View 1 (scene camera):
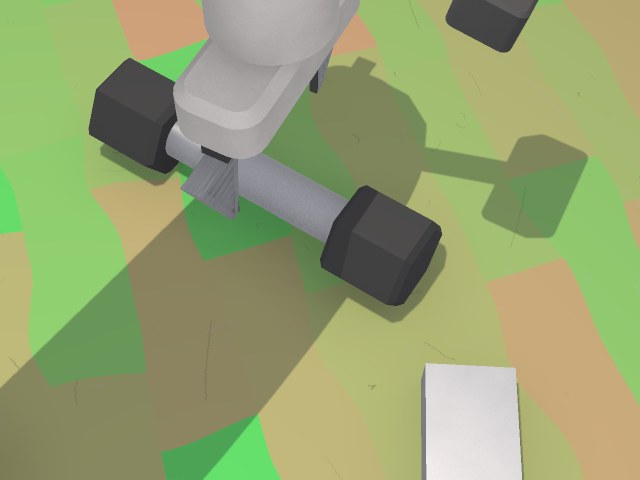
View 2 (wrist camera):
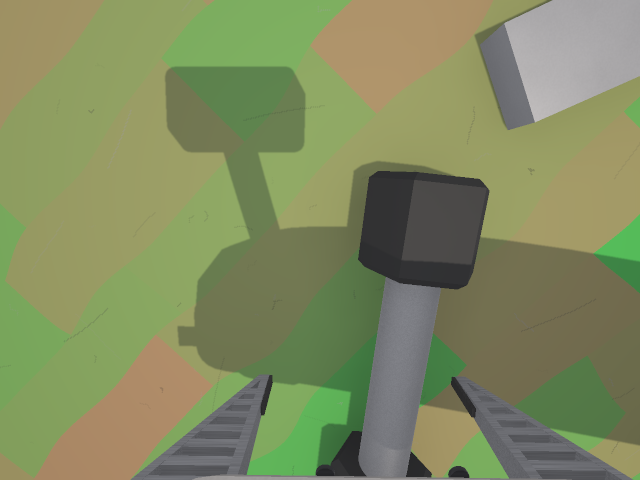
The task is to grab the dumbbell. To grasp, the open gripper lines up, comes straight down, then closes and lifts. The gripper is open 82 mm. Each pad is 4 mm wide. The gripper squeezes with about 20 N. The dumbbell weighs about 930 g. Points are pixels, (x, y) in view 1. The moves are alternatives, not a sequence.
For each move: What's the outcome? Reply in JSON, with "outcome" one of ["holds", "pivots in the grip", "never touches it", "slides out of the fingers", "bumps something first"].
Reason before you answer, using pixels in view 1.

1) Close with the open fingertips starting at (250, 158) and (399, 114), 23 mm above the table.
Way in: a finger hits the dumbbell at (239, 152).
Answer: {"outcome": "bumps something first"}

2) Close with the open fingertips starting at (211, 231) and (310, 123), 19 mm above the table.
Way in: clear.
The fingers overlap it by 15 mm from their tips.
Width at the pads: 23 mm
Once gripped, the pads press on it head-on.
Weight: about 930 g
Center of mass: (260, 179), 4 mm horizontally from the middle of where it's gripped
The pads can hold that.
Answer: {"outcome": "holds"}

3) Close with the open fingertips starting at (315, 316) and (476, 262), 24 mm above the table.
Way in: clear.
The fingers overlap it by 19 mm from their tips.
They meet a corner or a slope.
That's too steep for friction to hold.
Answer: {"outcome": "slides out of the fingers"}
